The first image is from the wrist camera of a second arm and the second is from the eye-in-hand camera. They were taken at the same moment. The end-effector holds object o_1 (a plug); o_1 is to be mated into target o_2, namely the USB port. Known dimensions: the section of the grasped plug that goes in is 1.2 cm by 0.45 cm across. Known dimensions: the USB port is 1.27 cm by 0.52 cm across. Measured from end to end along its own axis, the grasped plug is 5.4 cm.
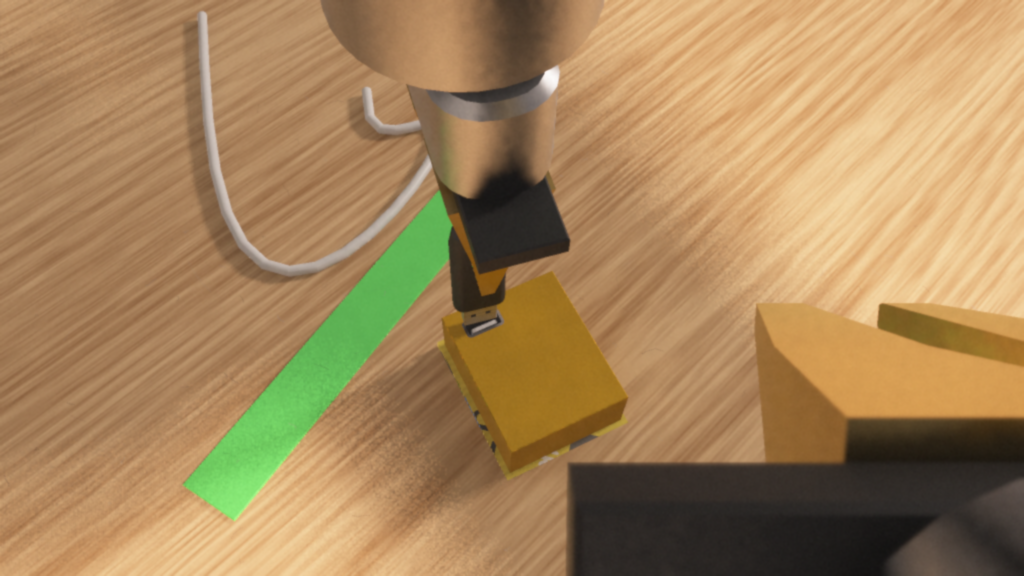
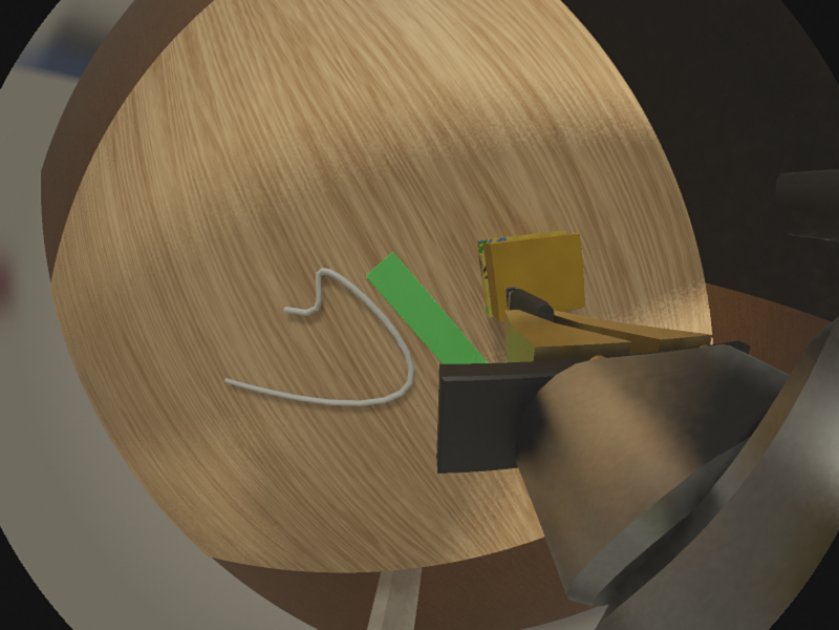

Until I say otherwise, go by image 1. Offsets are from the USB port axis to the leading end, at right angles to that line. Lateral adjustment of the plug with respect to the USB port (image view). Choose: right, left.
Right
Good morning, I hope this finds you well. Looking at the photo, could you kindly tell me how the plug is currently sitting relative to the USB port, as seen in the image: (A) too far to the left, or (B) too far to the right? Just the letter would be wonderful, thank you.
A
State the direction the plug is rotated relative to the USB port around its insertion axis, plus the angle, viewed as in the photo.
clockwise, 9.7°
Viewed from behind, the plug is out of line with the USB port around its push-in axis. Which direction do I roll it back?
Counterclockwise
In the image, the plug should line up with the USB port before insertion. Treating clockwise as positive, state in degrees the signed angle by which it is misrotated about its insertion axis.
+9.7°
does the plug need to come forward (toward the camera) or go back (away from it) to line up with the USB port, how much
forward, 1.0 mm
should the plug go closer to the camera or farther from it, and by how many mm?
closer to the camera, 1.0 mm
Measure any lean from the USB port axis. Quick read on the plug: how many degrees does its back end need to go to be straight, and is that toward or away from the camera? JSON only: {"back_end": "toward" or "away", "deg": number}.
{"back_end": "toward", "deg": 2.6}
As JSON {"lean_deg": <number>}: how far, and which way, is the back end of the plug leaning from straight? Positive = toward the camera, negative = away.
{"lean_deg": -2.6}
